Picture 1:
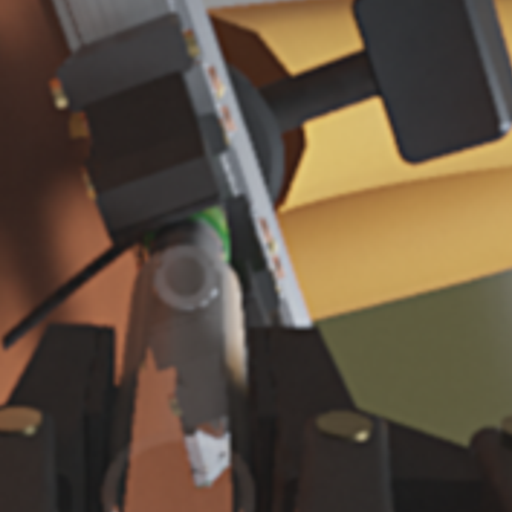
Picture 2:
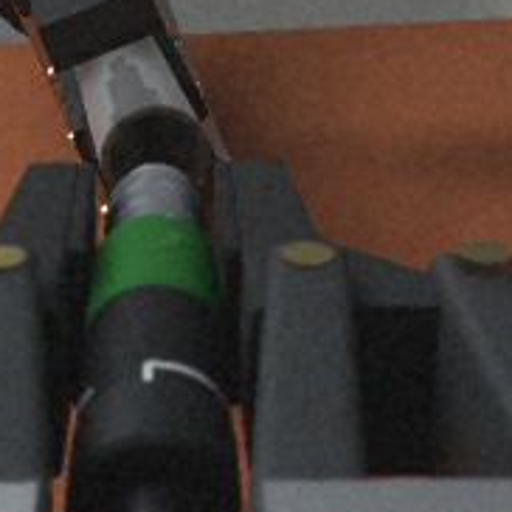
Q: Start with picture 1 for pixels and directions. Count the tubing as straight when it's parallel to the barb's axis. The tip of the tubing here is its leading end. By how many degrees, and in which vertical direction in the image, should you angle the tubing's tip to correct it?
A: 8° down
